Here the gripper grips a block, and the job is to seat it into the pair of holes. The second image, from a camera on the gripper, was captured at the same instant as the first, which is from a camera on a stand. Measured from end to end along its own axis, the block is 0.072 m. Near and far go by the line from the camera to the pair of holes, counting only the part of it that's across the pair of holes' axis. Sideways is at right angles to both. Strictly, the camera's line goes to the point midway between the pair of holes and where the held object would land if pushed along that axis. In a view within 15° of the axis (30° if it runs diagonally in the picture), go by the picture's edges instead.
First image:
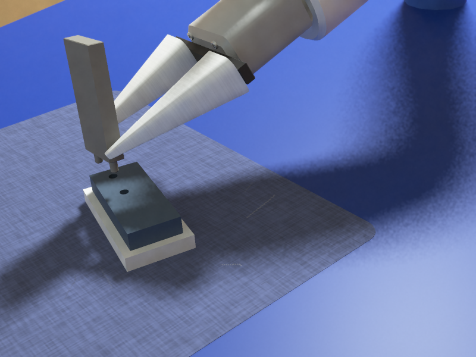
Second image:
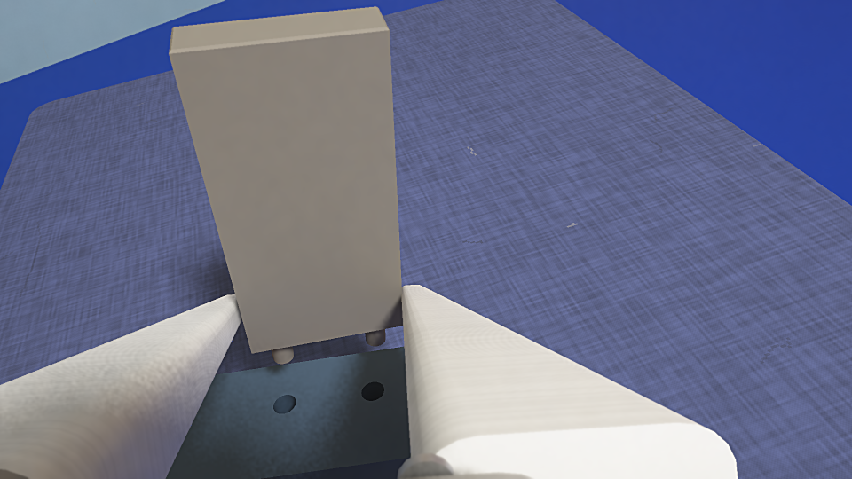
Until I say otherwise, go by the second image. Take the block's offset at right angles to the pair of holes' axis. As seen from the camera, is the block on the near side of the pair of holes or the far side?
far

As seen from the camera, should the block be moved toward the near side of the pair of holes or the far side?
near

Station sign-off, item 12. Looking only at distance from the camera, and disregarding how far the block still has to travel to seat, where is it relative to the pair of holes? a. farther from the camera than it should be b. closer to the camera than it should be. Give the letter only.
a

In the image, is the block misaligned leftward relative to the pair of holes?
No

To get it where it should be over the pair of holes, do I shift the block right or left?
left

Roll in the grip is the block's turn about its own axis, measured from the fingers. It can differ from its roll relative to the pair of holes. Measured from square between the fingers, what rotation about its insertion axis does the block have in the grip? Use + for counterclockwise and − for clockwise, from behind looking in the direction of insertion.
10°

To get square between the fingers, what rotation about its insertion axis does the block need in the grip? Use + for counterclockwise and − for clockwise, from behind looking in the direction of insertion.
-10°

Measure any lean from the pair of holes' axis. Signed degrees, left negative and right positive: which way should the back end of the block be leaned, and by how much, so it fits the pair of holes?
-7°

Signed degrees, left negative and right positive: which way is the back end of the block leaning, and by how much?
+7°

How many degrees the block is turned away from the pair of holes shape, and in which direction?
10° counterclockwise

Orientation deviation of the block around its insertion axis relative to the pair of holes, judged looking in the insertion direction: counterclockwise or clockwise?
counterclockwise

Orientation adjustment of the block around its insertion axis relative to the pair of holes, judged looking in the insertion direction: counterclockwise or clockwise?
clockwise

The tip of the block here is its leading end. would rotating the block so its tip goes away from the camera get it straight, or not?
no
